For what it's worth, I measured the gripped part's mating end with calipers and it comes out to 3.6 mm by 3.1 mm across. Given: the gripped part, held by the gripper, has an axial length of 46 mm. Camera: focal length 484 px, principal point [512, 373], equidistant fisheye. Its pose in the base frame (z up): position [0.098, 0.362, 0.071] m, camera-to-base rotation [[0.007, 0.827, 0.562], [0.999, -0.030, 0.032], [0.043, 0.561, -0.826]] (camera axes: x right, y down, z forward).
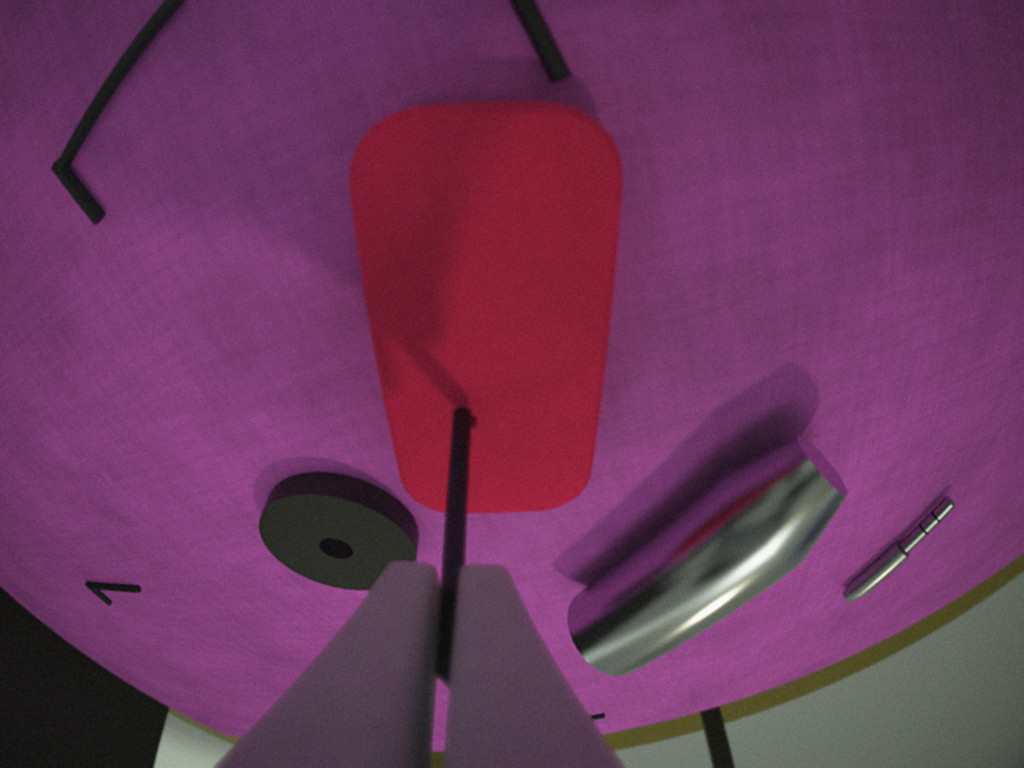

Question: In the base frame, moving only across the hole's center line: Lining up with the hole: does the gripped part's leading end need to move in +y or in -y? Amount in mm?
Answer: +y, 0.2 mm
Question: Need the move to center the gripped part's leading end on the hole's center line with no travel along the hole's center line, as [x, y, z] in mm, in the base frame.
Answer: [3.8, 0.2, 0.0]
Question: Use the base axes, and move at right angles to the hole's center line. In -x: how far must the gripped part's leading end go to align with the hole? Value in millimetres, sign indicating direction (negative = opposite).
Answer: -3.8
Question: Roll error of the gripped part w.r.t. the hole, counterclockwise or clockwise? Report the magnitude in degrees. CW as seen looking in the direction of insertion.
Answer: 0°
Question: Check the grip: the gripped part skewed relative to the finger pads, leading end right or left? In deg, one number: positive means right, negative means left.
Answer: -1
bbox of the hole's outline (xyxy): [455, 413, 476, 430]
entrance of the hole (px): [466, 421]
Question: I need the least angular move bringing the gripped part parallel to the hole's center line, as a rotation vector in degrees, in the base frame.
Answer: [-2, -12, 0]
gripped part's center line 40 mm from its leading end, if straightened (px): [453, 622]
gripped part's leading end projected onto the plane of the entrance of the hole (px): [463, 405]
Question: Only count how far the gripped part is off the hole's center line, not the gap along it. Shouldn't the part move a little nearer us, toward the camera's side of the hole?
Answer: No
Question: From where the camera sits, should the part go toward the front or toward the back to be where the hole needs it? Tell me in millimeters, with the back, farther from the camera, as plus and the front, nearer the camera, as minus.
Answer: +3.7 mm
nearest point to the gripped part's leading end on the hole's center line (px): [465, 428]
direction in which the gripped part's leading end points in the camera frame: [-0.01, -0.72, 0.70]
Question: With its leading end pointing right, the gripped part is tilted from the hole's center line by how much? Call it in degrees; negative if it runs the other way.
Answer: 0
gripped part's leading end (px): [462, 411]
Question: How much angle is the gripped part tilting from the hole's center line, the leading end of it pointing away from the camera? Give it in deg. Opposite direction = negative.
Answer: -12
